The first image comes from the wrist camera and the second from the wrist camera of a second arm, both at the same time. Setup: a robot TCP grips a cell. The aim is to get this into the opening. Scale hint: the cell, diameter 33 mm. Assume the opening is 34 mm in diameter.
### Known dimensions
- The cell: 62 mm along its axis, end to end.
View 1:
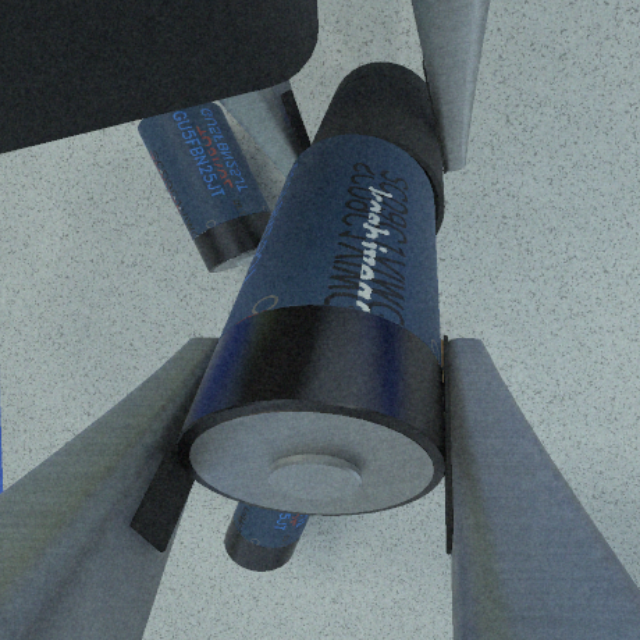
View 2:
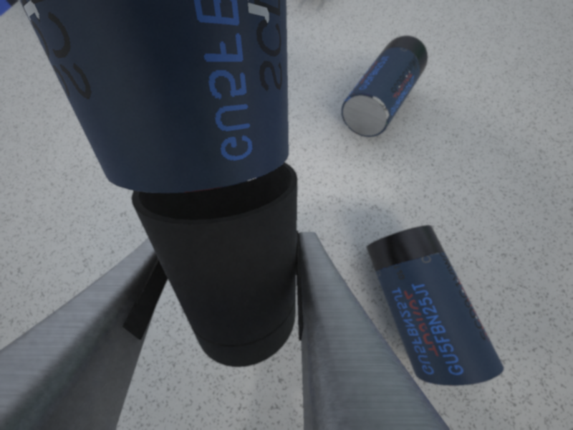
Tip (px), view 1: (361, 204)
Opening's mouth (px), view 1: (370, 208)
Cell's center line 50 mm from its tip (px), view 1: (329, 397)
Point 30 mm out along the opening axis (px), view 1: (355, 290)
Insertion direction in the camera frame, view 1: [-0.01, -0.69, 0.73]
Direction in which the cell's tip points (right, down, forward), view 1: [-0.02, -0.71, 0.70]
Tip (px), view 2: (206, 157)
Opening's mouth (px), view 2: (220, 178)
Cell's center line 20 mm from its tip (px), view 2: (177, 25)
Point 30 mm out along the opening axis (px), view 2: (185, 4)
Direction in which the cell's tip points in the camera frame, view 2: [0.02, 0.84, 0.54]
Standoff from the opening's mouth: 6.9 mm
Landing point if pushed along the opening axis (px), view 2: (213, 188)
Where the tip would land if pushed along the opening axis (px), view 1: (364, 189)
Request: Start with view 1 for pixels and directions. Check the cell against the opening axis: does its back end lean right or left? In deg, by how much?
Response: Right, 1°
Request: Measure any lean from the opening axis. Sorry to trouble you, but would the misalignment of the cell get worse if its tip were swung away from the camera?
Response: No
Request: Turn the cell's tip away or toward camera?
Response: away
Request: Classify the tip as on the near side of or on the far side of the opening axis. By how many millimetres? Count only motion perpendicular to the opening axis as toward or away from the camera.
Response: Near side, 4.7 mm
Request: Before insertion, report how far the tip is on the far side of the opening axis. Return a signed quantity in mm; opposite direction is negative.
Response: -4.7
